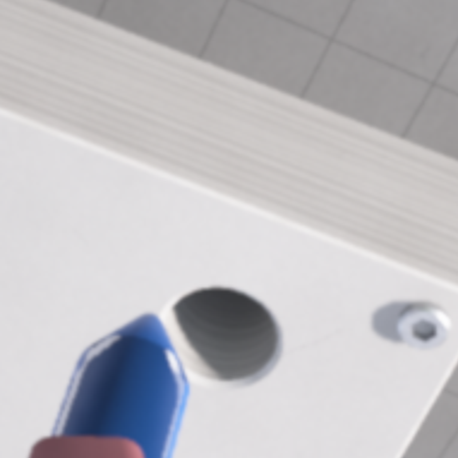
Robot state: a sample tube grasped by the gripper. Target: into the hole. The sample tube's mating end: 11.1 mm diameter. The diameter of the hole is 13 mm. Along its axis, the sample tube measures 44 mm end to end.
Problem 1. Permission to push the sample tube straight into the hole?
Not yet. Shift the sample tube 7 mm right and 14 mm away from the camera. Then push it straight in.
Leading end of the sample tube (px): (149, 324)
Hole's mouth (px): (219, 338)
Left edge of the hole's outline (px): (163, 324)
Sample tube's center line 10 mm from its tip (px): (131, 383)
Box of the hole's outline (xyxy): [162, 290, 277, 384]
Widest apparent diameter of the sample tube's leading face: 28 px
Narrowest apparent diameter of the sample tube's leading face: 22 px
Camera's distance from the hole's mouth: 19.9 cm
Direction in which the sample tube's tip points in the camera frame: [0.21, -0.54, 0.82]
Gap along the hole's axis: 19 mm
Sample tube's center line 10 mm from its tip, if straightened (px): (133, 384)
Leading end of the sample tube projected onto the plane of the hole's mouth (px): (177, 223)
